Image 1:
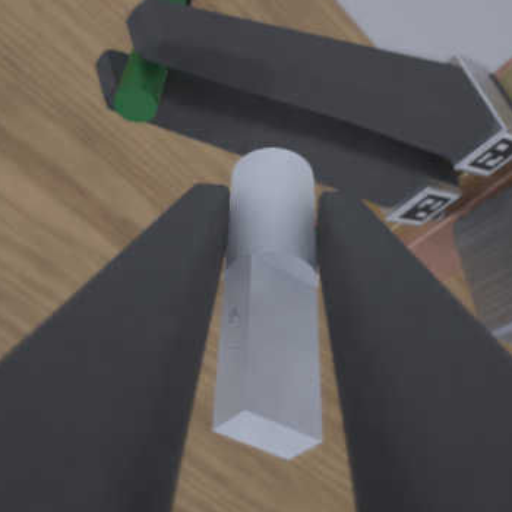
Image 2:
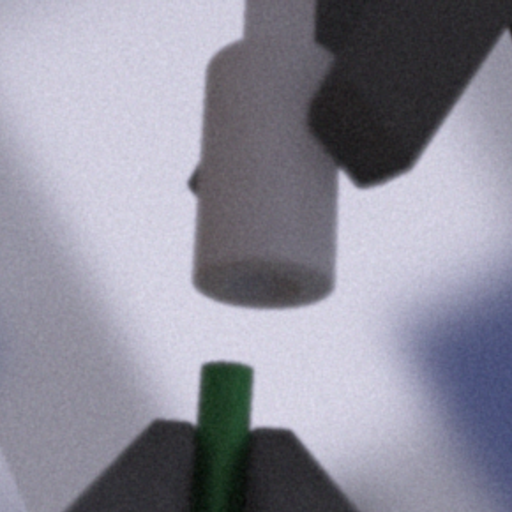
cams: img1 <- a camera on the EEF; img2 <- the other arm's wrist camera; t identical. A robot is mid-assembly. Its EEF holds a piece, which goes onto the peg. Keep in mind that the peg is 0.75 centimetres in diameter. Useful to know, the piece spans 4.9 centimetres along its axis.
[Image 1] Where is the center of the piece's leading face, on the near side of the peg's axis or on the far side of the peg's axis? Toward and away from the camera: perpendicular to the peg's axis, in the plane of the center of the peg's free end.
far side
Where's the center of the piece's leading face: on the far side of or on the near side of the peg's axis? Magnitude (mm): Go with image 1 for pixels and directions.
far side, 10.3 mm
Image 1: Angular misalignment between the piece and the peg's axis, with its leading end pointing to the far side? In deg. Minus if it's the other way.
-2
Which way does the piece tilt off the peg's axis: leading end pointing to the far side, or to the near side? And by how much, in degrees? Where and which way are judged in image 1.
near side, 2 degrees
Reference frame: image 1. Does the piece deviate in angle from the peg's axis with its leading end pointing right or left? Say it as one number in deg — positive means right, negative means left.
-1
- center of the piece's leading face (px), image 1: (272, 177)
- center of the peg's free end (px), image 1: (135, 105)
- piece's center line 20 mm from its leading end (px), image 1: (271, 262)
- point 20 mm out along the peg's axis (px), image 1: (110, 182)
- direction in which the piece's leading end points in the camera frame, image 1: [0.03, -0.67, 0.74]
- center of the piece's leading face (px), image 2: (262, 288)
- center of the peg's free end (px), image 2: (227, 368)
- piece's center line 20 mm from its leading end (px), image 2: (271, 112)
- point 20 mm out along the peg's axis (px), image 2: (237, 233)
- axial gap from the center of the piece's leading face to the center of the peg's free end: 0.8 mm
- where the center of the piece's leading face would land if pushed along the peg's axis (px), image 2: (262, 295)
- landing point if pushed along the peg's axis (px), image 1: (272, 174)
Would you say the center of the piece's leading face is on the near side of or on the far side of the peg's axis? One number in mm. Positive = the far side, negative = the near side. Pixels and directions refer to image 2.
-28.0
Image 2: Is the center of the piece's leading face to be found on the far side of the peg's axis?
no
